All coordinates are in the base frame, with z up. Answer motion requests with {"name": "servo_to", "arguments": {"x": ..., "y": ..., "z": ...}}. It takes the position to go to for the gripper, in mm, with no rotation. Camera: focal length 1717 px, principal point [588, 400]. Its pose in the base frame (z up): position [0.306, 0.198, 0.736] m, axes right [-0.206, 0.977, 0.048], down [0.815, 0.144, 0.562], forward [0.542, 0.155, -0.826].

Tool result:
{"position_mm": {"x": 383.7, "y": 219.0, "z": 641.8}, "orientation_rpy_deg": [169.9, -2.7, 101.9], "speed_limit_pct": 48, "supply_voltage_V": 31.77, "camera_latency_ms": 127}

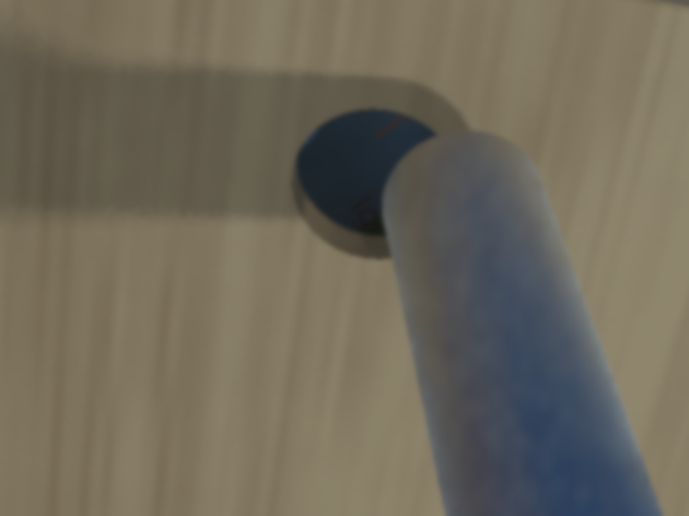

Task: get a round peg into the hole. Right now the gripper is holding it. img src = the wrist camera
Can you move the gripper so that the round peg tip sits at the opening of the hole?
{"name": "servo_to", "arguments": {"x": 388.7, "y": 211.0, "z": 633.6}}
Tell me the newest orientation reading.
[169.9, -2.7, 101.9]
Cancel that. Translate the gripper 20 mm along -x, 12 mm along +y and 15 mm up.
{"name": "servo_to", "arguments": {"x": 363.7, "y": 231.0, "z": 656.8}}
